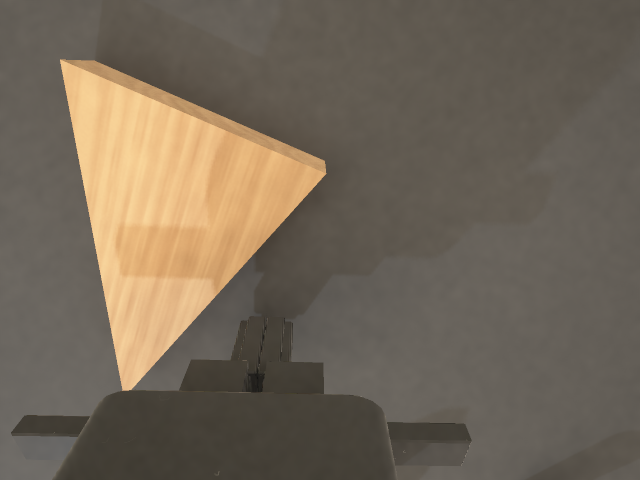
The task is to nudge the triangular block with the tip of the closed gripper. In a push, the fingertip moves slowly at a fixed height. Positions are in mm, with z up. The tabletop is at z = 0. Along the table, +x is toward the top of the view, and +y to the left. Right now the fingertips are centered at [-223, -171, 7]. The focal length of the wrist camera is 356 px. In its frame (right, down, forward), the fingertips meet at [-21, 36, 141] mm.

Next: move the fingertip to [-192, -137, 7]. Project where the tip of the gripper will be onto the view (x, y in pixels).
[166, 260]

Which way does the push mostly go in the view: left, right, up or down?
left

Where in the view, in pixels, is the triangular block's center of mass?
[177, 227]

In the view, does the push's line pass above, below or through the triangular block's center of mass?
Below it

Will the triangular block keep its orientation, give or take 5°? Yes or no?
No
